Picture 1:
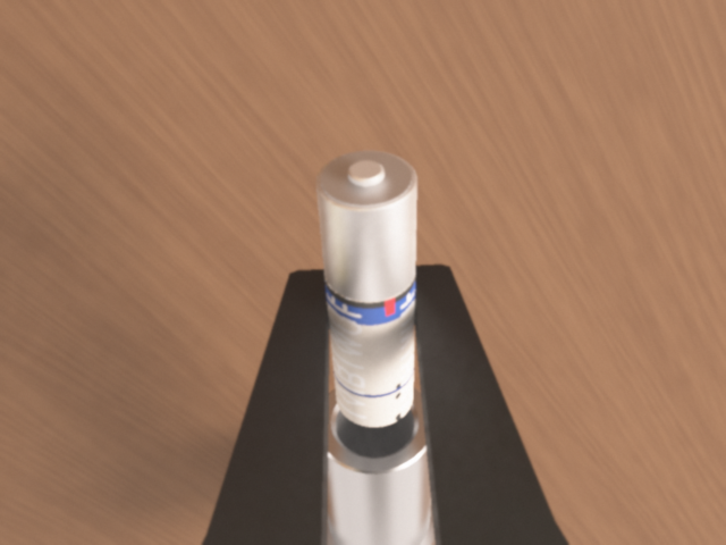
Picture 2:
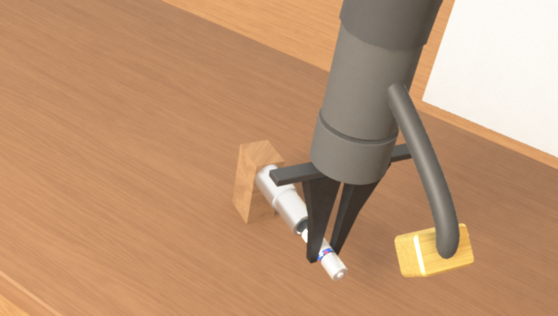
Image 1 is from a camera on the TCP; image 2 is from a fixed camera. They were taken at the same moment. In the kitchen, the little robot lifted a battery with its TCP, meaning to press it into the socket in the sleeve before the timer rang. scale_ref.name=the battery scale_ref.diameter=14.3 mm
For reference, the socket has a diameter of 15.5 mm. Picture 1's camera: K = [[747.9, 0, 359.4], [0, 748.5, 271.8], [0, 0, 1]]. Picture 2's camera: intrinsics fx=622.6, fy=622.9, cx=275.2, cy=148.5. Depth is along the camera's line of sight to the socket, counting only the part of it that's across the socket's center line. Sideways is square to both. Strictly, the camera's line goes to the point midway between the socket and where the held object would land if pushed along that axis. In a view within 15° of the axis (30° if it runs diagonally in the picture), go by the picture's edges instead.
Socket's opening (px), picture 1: [374, 420]
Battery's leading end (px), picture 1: [374, 396]
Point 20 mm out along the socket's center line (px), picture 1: [371, 352]
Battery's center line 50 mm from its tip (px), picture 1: [366, 177]
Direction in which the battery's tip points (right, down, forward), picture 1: [0.04, 0.73, 0.68]
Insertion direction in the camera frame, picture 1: [0.04, 0.73, 0.68]
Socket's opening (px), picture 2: [304, 226]
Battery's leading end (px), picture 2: [309, 232]
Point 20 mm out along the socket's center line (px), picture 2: [316, 242]
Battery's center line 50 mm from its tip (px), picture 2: [340, 274]
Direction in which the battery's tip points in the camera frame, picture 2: [-0.45, -0.57, 0.68]
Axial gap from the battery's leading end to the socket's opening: 7.8 mm
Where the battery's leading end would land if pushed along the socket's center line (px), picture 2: [304, 226]
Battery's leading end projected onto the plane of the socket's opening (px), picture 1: [375, 421]
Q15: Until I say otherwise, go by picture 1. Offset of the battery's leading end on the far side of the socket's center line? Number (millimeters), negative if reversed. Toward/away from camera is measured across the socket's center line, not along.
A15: -0.1
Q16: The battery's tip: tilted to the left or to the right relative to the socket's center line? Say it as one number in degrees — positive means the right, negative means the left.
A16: 0
